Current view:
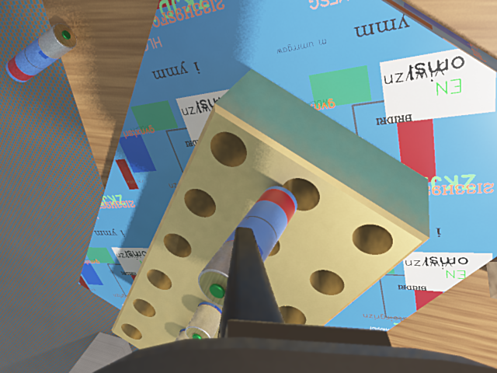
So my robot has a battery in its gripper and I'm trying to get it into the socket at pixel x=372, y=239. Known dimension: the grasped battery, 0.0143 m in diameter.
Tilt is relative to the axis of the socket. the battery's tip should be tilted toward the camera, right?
yes
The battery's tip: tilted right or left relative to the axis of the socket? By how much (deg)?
right, 6°
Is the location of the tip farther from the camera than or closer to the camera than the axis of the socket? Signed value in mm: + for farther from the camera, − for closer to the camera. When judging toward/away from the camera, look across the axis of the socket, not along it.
-5
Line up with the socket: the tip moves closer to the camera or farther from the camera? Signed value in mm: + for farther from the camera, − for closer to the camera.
5
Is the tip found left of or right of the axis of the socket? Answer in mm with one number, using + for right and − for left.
-37
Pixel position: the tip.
(279, 201)
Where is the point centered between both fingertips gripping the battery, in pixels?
(239, 251)
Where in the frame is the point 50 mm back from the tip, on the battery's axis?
(218, 289)
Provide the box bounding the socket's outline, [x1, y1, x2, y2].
[352, 224, 393, 254]
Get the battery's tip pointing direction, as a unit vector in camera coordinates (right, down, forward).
[0.42, -0.48, 0.77]
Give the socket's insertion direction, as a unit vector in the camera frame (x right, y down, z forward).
[0.33, -0.54, 0.78]
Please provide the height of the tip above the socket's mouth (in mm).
1 mm
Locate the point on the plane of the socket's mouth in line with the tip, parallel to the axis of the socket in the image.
(280, 200)
